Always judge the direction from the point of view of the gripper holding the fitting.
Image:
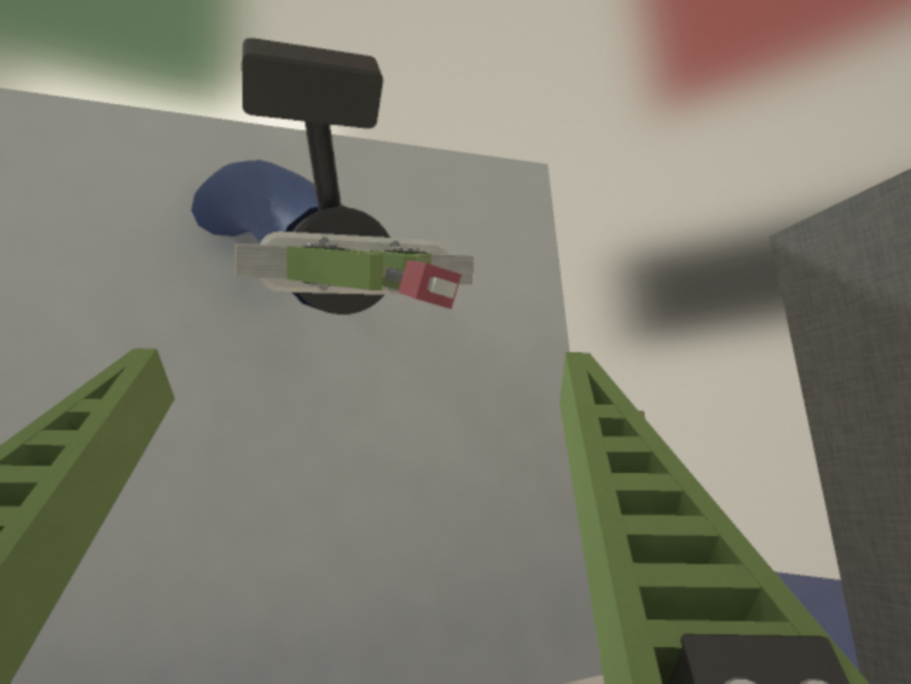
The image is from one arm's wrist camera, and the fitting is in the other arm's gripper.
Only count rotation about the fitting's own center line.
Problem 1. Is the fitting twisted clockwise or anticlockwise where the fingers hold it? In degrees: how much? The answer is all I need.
Anticlockwise, 15°

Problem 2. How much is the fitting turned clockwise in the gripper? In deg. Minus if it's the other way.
-15
